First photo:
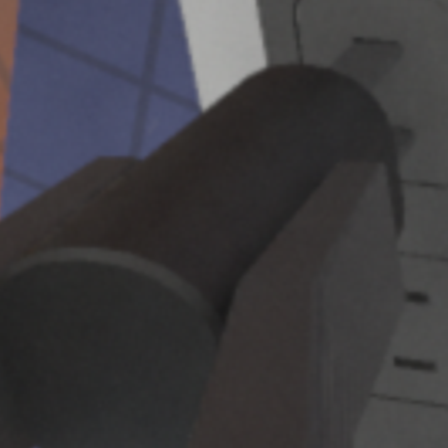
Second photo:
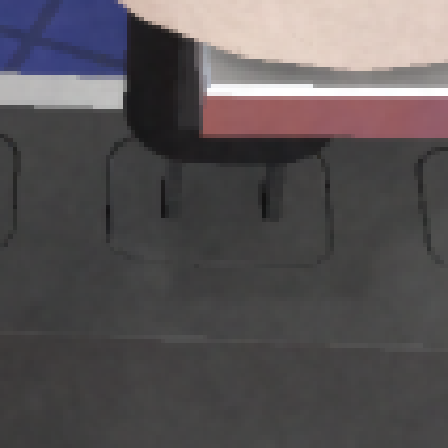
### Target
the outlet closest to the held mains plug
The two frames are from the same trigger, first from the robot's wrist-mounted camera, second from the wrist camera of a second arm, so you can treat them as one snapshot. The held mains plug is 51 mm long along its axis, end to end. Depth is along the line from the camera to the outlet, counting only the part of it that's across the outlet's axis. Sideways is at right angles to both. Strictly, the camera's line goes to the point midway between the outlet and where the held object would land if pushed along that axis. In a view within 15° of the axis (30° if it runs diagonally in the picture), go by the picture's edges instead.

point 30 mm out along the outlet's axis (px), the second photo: [234, 24]
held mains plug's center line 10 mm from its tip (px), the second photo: [226, 152]
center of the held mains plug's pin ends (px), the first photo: [387, 90]

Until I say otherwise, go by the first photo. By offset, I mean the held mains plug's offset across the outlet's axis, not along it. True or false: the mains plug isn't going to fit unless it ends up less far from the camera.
False
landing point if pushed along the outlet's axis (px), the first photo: [389, 89]
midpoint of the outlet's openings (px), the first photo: [382, 90]
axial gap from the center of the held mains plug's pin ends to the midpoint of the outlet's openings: 0.5 mm
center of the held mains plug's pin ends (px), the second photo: [221, 202]
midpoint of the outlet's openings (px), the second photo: [218, 199]
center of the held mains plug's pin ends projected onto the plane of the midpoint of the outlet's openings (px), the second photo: [221, 205]
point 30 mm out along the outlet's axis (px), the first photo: [228, 224]
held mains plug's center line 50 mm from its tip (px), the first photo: [127, 386]

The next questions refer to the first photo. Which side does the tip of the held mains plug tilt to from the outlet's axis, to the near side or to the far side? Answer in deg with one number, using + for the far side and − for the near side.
4

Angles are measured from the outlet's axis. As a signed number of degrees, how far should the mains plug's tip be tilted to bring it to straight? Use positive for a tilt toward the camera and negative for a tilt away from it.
+4°
